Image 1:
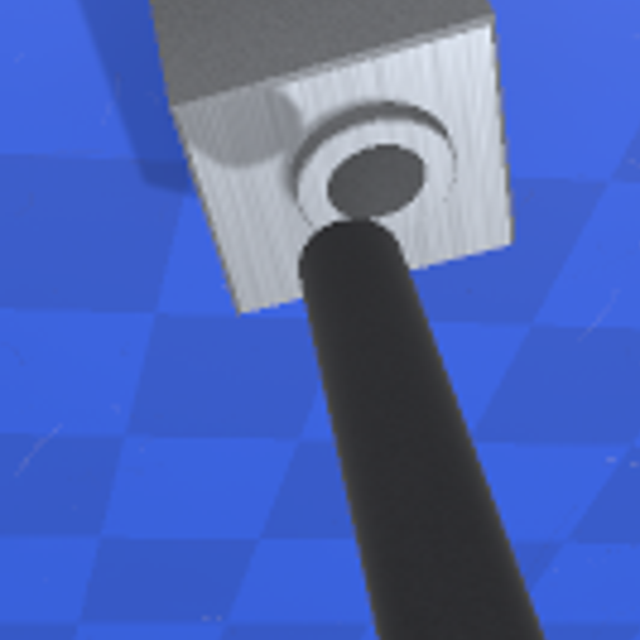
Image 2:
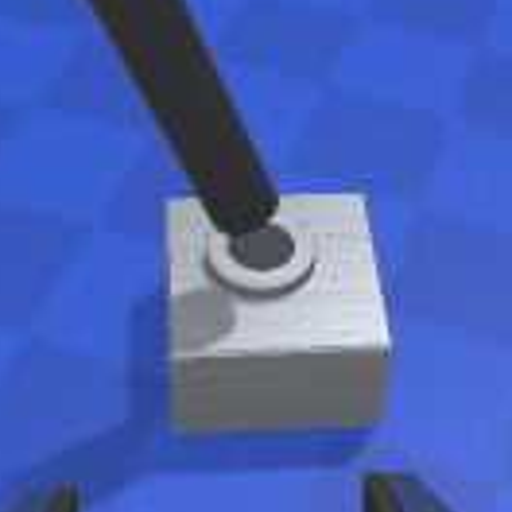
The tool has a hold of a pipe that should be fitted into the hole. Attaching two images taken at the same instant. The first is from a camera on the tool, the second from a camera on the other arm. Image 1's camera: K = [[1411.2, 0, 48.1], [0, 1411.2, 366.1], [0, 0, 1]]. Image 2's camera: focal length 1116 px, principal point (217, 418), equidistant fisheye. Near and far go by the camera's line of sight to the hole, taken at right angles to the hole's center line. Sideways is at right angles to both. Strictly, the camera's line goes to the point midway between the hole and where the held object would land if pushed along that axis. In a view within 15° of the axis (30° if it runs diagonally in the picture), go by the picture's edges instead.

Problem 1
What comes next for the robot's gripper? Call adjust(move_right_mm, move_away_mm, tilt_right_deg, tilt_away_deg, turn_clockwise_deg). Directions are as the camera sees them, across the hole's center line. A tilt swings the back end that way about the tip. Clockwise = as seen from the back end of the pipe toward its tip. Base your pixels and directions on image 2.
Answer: adjust(3.3, 6.8, 20, 3, 0)
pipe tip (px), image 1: (350, 265)
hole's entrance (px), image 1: (376, 183)
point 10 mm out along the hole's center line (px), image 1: (392, 234)
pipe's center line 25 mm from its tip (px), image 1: (379, 364)
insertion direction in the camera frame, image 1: [-0.06, -0.76, 0.65]
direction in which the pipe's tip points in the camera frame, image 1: [0.06, -0.50, 0.86]
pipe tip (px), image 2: (244, 208)
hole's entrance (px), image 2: (260, 245)
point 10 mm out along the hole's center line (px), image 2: (262, 209)
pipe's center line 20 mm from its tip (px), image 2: (205, 132)
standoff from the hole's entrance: 17 mm
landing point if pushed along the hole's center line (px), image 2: (243, 270)
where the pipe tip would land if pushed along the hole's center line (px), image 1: (324, 175)
